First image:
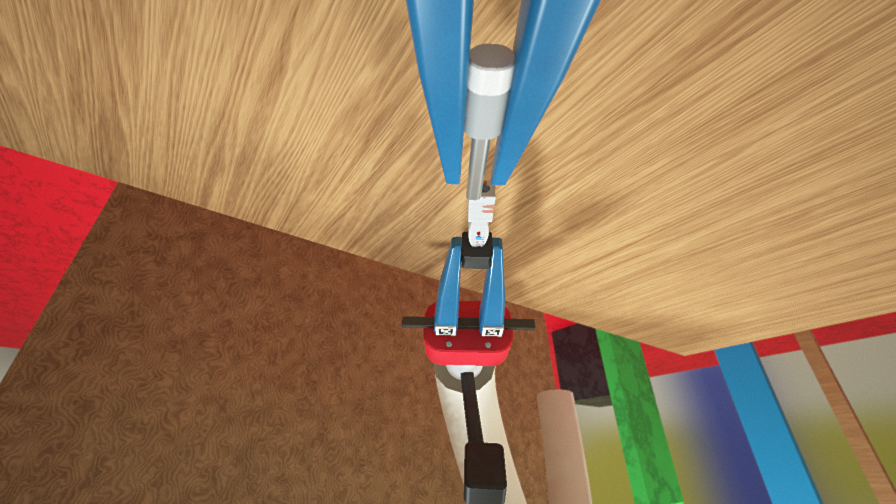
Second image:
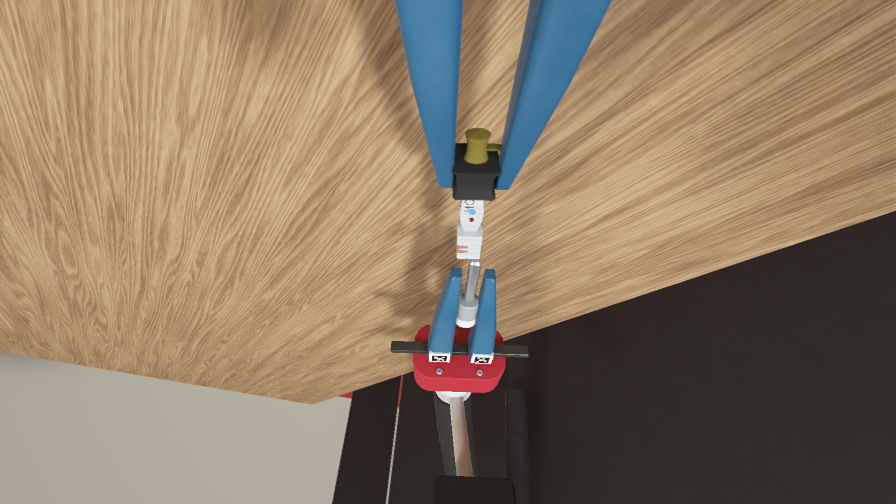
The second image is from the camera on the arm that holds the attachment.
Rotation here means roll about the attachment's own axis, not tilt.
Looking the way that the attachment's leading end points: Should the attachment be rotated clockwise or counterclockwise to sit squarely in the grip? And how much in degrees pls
0°
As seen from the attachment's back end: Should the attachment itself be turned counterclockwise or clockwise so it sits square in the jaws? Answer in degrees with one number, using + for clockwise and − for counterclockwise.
0
